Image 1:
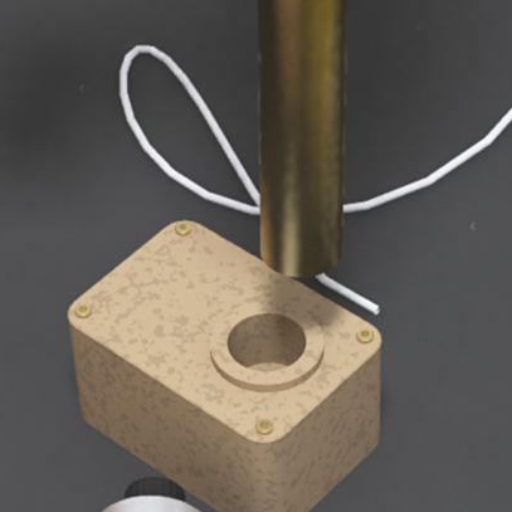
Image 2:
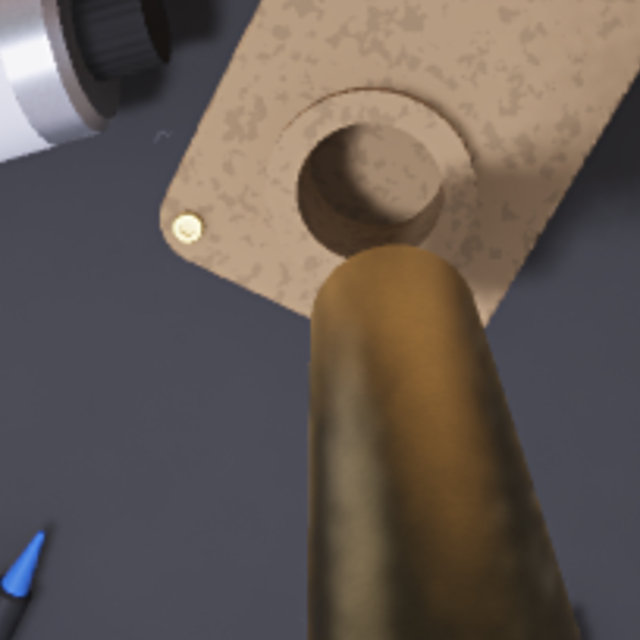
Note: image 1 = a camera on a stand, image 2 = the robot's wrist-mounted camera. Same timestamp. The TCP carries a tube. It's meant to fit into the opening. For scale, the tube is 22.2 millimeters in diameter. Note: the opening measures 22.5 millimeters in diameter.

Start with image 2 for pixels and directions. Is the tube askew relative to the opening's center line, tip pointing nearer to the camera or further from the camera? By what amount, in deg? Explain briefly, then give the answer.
If it were straight, the tube would be seen about 20° from end-on
It's seen about 20° from end-on
Its tail end leans 20 - 20 = 0°
Final answer: 0°

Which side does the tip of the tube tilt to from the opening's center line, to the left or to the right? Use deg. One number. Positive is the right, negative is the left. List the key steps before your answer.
Tip at (394,324)
50 mm back along its center line: (419,492)
If it were straight, that would be at (373,494)
The difference has a component of 45.2 px to the right
At about 10.0 px/mm, that's 45.2 / 10.0 = 4.5 mm
Its tail end leans asin(4.5 / 50) = 5° that way, so its tip points to the left
Final answer: -5

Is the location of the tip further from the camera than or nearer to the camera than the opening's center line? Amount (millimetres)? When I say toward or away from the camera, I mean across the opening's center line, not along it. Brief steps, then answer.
Image 2: tip at (394,324), opening at (369,193)
Image 1: tip at (301,250), opening at (266,342)
Let g be the gap along the axis, d the offset away from image 2's camera, and s the offset to the right in image 2
s ≈ 6.7 mm
In image 2 it looks 16.3 mm out along the axis: 0.26 g + 0.96 d - 0.06 s = 16.3
In image 1 it looks 24.5 mm out along the axis: 0.67 g - 0.3 d + 0.67 s = 24.5
Solving: g = 33.6 mm, d = 8.3 mm
Final answer: Further, 8.3 mm

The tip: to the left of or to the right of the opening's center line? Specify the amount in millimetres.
Right, 6.7 mm

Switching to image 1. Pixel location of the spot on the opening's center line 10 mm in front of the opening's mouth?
(265,318)

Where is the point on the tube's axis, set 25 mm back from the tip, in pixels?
(301,178)

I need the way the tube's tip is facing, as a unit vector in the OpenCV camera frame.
[0.07, 0.75, 0.66]

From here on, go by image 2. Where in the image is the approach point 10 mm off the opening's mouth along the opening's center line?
(365,210)

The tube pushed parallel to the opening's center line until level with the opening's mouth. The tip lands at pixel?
(403,251)

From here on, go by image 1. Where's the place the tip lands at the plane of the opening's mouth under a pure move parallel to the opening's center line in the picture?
(303,333)

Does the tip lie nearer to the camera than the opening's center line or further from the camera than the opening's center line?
Further

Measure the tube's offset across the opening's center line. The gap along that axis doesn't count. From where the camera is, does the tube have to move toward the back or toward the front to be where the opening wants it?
front
